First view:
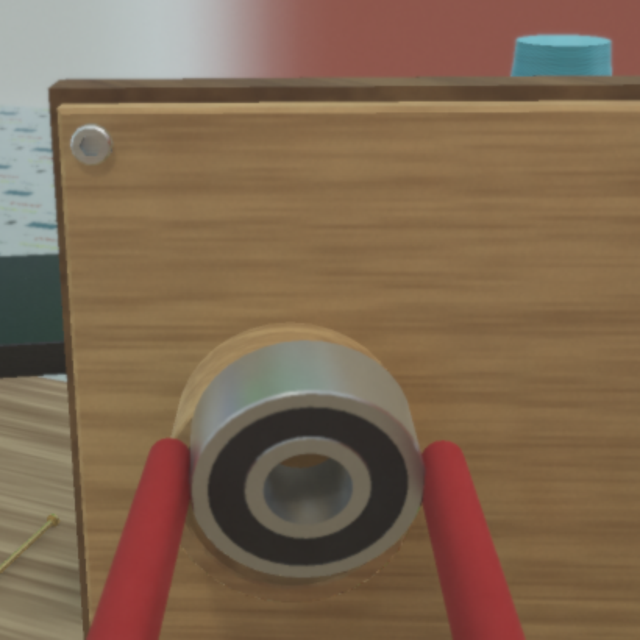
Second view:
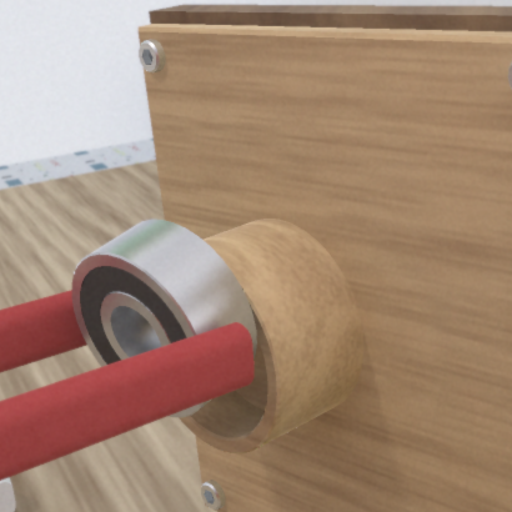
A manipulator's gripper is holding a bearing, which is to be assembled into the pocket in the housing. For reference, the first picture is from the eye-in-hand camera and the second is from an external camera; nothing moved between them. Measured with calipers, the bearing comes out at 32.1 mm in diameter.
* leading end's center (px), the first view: (301, 434)
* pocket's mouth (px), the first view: (289, 493)
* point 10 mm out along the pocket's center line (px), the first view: (288, 527)
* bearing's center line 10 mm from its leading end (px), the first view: (306, 478)
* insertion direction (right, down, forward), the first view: [0.05, -0.29, 0.95]
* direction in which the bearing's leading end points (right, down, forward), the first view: [-0.03, -0.46, 0.89]
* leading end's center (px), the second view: (187, 301)
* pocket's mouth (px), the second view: (204, 353)
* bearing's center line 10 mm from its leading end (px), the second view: (146, 330)
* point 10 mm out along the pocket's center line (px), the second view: (160, 372)
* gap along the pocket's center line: 4 mm
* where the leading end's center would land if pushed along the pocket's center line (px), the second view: (202, 295)
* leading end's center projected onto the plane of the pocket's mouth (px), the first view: (301, 423)
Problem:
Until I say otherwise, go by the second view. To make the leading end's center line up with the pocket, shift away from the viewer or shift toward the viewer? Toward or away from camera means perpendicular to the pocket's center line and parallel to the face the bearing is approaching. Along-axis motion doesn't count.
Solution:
away
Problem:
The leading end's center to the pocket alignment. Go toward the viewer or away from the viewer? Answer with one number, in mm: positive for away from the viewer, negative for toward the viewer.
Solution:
7
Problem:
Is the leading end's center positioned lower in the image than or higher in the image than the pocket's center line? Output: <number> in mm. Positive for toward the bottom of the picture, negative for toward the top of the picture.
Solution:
-10
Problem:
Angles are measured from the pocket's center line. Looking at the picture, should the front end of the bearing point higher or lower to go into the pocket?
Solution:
lower
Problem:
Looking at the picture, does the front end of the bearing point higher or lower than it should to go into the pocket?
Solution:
higher
